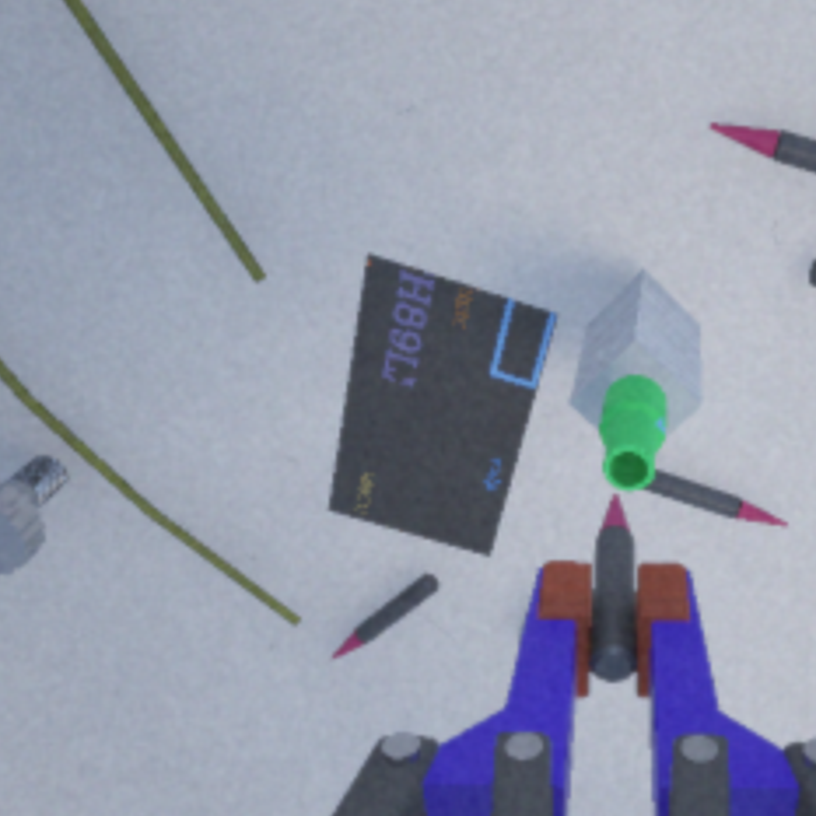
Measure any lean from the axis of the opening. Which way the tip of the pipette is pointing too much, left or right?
It points too much to the left.

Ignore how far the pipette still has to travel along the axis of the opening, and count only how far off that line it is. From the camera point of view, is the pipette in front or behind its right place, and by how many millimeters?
Behind, 2.2 mm

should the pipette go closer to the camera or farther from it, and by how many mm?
closer to the camera, 2.2 mm

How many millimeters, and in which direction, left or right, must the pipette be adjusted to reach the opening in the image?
2.0 mm, right

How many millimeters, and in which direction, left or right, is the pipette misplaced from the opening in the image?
2.0 mm, left

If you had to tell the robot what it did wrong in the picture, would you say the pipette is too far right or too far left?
I'd say it's too far left.
